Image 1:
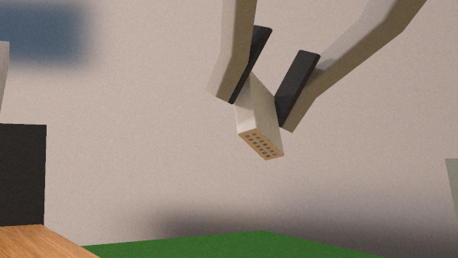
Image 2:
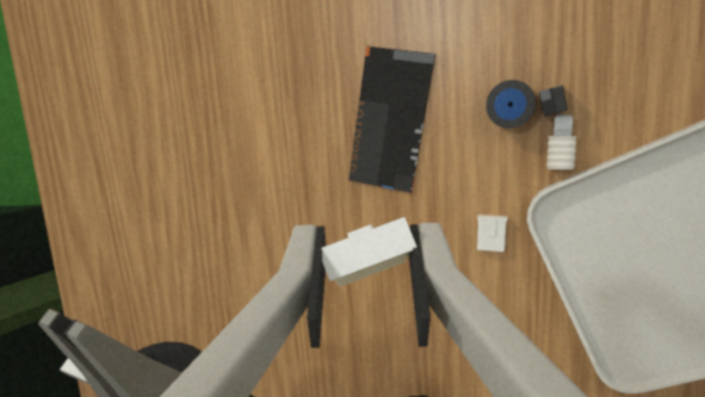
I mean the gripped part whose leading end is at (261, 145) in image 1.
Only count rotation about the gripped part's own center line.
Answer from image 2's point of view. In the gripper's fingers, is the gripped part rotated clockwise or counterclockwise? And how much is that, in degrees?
20° counterclockwise

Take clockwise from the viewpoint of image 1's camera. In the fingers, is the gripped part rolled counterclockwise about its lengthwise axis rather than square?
no

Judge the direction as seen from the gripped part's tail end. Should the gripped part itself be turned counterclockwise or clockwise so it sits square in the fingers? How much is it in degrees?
20° clockwise

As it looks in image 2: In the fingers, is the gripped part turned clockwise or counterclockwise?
counterclockwise
